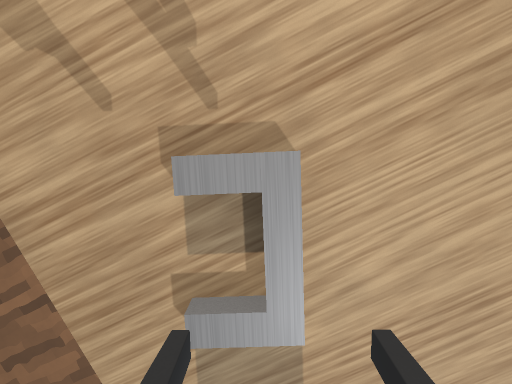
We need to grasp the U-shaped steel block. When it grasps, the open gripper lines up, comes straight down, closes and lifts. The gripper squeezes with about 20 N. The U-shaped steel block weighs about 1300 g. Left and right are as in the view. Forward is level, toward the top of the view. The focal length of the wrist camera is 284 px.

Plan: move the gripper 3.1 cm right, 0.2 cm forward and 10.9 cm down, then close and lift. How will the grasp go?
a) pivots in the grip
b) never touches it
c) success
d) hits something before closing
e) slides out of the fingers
d

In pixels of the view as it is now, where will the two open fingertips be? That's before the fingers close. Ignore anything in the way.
(267, 245) and (356, 244)
